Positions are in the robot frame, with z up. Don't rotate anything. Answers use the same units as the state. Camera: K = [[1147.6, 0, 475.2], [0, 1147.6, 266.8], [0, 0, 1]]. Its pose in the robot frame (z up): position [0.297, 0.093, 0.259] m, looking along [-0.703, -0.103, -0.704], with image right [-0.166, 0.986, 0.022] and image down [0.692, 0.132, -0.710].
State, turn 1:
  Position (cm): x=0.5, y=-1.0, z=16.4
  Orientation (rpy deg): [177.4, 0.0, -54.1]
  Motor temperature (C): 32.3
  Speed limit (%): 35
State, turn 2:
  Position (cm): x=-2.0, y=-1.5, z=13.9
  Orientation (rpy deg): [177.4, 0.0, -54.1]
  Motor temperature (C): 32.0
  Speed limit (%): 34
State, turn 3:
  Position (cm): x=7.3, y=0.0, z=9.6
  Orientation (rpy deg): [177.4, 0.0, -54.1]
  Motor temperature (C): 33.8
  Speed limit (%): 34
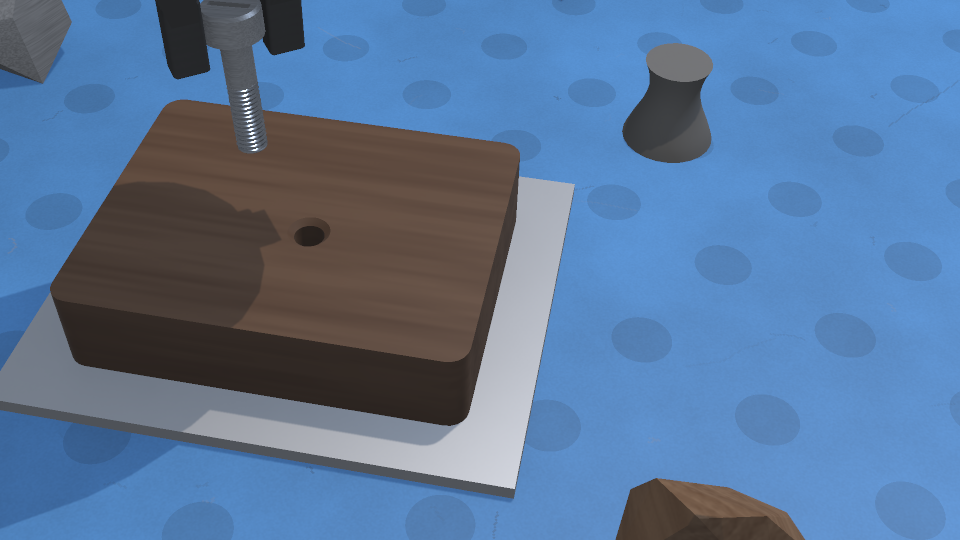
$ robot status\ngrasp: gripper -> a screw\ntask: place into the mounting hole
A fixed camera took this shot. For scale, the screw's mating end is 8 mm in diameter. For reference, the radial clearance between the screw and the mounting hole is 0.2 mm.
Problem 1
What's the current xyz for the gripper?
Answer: x=7.3, y=0.0, z=9.6
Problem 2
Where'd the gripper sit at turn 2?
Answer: x=-2.0, y=-1.5, z=13.9
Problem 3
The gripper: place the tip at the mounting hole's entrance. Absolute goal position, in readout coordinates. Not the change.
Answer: x=7.6, y=1.4, z=7.1
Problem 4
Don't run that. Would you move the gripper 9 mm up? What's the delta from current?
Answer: x=0.0, y=0.0, z=0.9
